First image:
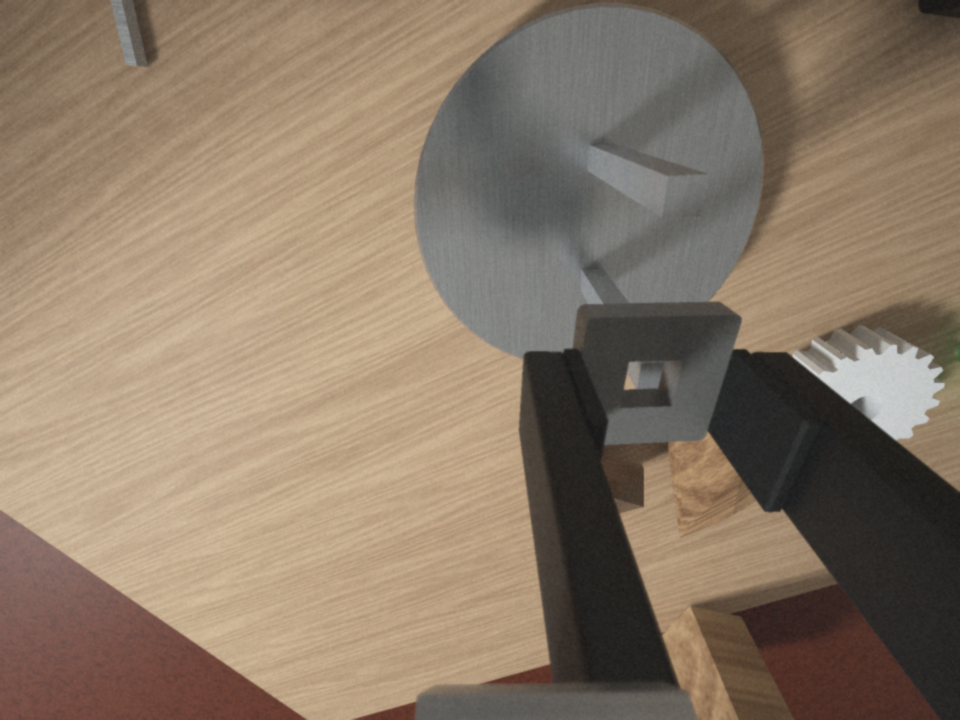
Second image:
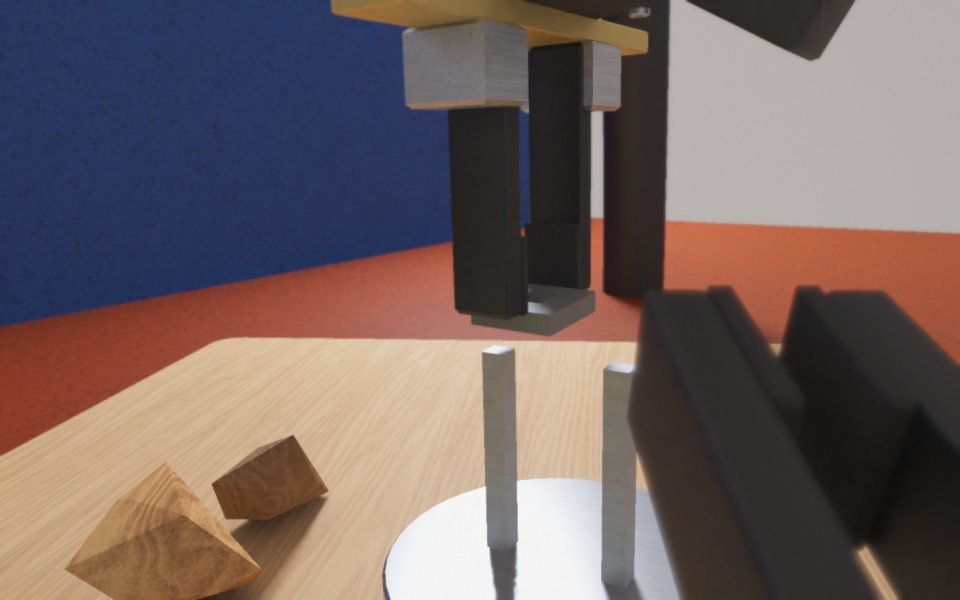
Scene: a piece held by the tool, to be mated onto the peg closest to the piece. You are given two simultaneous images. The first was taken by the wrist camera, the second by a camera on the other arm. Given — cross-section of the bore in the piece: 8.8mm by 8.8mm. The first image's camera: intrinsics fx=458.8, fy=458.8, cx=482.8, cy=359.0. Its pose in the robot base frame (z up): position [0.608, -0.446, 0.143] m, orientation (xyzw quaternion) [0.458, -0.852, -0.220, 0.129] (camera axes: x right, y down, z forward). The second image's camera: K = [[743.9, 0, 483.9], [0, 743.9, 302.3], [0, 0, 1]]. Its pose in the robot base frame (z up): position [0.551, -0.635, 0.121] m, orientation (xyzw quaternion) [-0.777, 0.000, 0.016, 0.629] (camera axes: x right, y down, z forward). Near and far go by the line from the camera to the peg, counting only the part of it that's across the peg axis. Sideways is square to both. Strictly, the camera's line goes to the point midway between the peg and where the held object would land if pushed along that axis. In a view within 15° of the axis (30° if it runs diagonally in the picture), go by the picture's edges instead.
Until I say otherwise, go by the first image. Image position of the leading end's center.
(638, 367)
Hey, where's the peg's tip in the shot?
(655, 376)
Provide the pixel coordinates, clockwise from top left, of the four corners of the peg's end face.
(640, 363), (674, 361), (669, 389), (636, 391)
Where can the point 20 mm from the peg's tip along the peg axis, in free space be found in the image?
(699, 444)
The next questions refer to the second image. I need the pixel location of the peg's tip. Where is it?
(498, 349)
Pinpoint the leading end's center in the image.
(534, 318)
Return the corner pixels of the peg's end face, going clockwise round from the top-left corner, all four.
(481, 351), (494, 345), (515, 348), (502, 354)
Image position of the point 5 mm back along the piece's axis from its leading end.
(533, 299)
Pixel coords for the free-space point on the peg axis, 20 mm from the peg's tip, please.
(496, 273)
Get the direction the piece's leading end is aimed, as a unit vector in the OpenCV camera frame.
[0.05, 0.96, 0.26]
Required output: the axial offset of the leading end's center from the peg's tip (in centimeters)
0.77 cm
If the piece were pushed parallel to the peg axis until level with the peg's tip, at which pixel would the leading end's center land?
(534, 347)
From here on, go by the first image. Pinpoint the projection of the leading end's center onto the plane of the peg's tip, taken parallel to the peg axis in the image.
(625, 346)
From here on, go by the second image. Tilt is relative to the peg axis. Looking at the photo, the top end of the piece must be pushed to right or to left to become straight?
right
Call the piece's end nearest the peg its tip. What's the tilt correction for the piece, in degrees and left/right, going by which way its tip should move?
1.6° left
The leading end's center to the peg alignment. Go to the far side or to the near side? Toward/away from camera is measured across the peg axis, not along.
Near side
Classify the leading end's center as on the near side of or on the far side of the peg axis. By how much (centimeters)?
Far side, 0.22 cm
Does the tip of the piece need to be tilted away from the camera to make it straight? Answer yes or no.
no
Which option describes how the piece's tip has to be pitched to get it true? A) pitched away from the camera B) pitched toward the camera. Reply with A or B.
B
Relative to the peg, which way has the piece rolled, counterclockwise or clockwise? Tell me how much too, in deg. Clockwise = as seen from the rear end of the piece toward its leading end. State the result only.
Clockwise, 3.3°
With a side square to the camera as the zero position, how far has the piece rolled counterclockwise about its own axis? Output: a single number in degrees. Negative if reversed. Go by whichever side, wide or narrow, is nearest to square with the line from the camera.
-31.8
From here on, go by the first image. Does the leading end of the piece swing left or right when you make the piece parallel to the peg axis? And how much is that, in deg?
Right, 3.1°
